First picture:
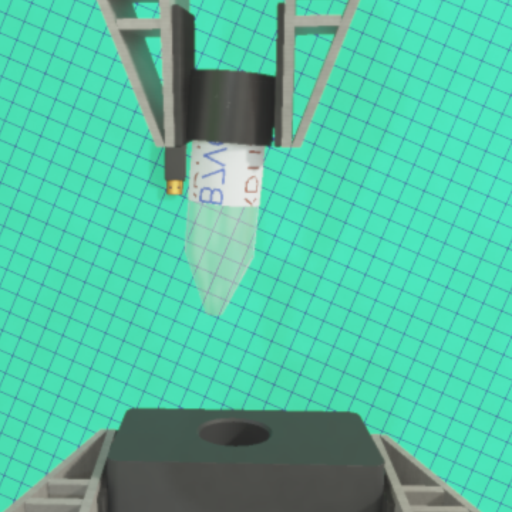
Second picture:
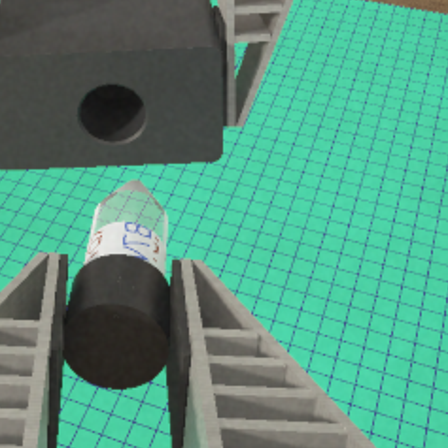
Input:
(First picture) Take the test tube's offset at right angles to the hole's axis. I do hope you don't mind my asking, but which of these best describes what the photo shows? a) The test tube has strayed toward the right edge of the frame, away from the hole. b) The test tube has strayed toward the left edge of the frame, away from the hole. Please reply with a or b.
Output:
b
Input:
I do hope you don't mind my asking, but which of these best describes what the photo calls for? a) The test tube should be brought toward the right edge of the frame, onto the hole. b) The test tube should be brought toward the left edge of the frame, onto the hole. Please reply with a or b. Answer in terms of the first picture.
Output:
a
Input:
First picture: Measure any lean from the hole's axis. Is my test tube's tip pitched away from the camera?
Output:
Yes.
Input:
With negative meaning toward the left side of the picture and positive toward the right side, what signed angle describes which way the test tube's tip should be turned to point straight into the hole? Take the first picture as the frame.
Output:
+4°
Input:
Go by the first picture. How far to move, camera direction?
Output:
2.3 mm toward the camera.
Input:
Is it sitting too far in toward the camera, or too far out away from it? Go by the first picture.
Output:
Too far out away from it
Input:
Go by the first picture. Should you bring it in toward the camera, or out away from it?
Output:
In toward the camera
